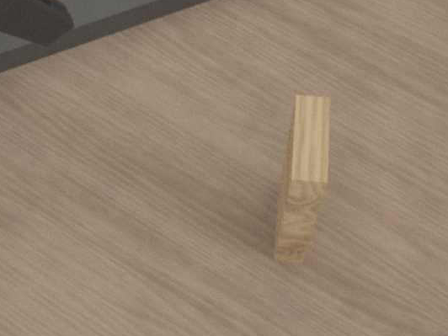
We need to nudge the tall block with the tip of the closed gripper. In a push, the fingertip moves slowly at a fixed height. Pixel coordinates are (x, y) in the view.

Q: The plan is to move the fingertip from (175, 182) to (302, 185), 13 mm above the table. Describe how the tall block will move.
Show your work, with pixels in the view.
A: In the view, it goes mostly right.
The center of mass is at (299, 186). Projected to the push's height, it's at (292, 215).
The push's line passes above the center of mass.
Pushing right, above the center of mass, turns it clockwise.
Answer: It slides, and turns clockwise by about 45° (seen from above).
